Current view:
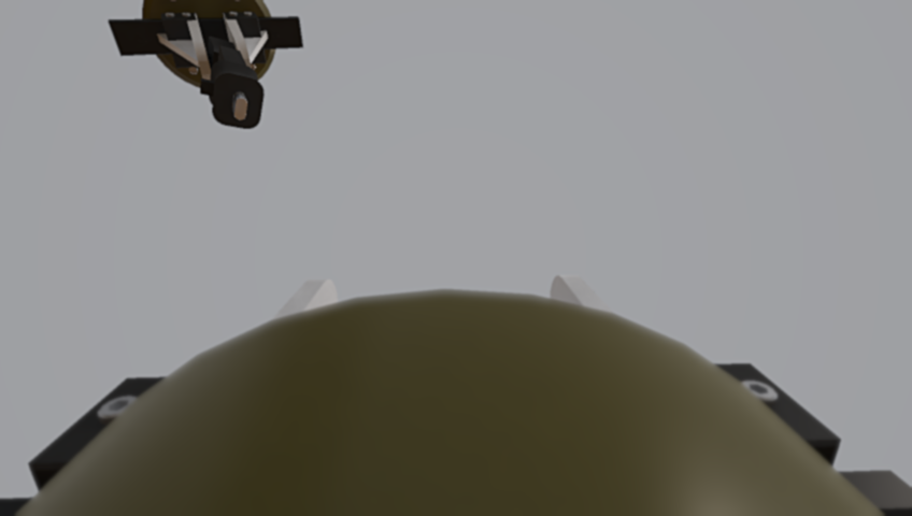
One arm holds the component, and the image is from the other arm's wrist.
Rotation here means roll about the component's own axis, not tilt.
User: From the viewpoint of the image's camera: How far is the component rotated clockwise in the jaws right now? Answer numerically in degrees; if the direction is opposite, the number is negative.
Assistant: +18
